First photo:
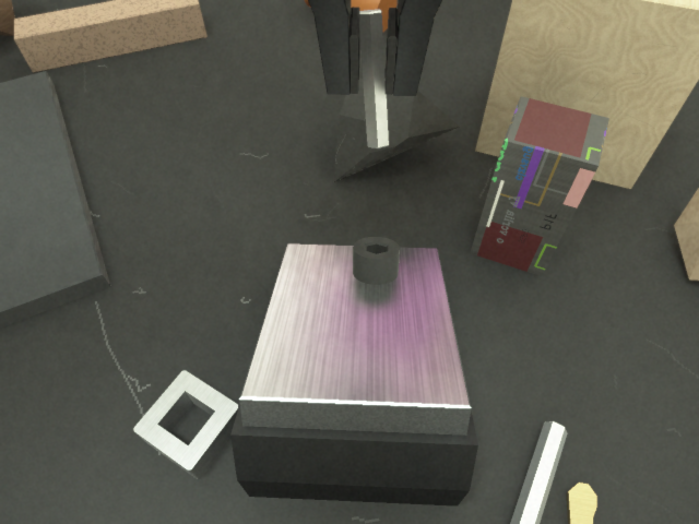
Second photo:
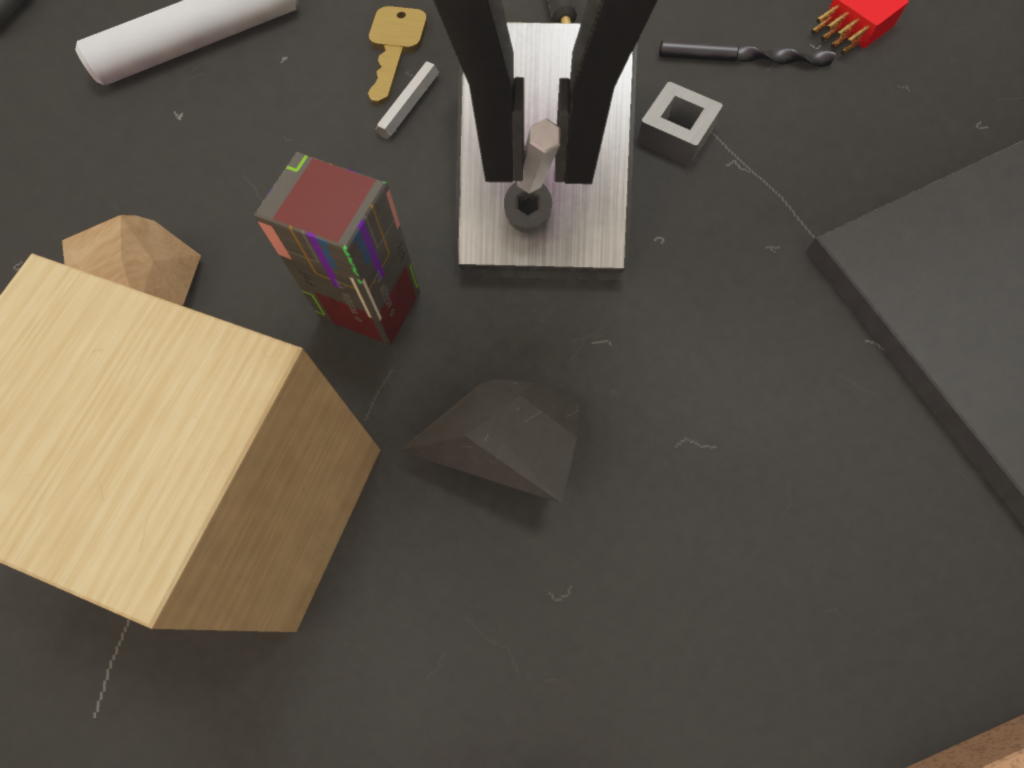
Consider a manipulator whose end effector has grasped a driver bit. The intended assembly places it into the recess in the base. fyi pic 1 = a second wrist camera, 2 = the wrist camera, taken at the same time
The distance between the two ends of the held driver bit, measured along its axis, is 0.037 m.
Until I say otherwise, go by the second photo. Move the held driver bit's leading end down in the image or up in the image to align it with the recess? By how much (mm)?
1.6 mm up
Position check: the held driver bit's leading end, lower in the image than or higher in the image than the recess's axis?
lower
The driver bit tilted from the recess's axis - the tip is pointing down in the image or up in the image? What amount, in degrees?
0°
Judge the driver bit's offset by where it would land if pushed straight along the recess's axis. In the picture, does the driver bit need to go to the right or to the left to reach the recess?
It needs to go to the left.
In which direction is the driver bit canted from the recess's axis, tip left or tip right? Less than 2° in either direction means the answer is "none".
left
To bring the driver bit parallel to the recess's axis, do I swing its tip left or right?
right
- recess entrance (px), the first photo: [376, 247]
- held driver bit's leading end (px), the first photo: [378, 145]
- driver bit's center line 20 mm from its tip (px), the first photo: [373, 76]
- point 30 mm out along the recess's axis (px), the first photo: [380, 160]
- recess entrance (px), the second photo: [527, 203]
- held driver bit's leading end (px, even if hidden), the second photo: [529, 180]
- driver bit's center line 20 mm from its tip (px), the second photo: [537, 158]
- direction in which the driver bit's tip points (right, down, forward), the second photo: [-0.07, -0.06, 1.00]
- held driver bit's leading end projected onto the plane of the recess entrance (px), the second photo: [530, 208]
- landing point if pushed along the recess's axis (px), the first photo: [374, 245]
